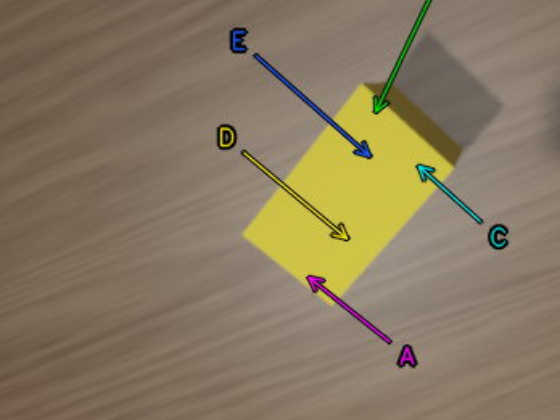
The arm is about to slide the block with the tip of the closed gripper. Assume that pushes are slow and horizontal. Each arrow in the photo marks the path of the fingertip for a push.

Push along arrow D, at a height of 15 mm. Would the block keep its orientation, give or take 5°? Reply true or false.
false
